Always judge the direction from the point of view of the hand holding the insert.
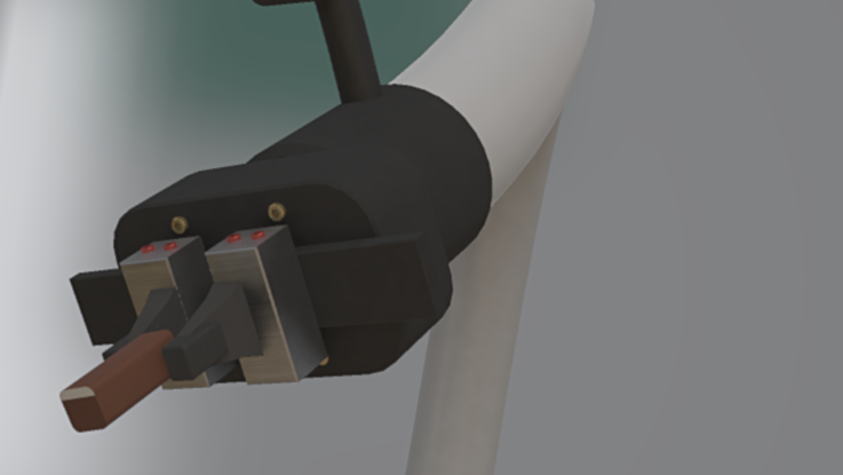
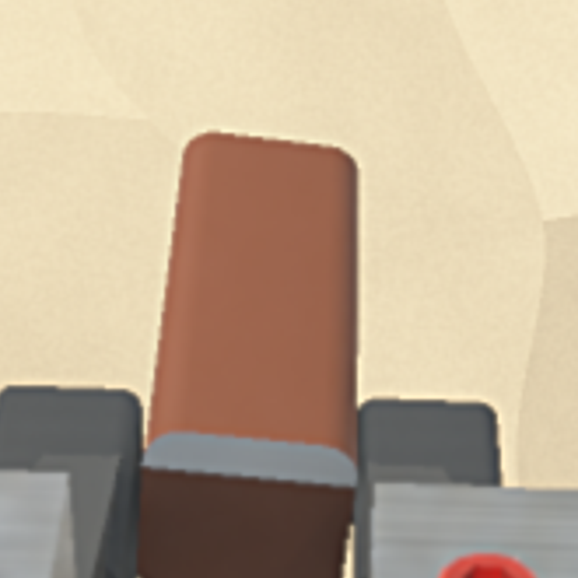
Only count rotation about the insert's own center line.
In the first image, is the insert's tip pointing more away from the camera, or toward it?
Toward
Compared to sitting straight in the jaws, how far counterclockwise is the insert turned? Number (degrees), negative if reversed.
-4.6
